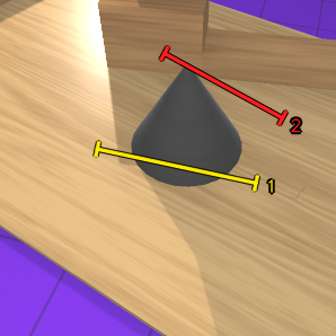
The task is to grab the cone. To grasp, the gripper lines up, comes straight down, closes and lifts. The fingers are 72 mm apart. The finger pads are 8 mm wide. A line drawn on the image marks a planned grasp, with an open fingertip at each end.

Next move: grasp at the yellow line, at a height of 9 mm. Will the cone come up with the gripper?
No
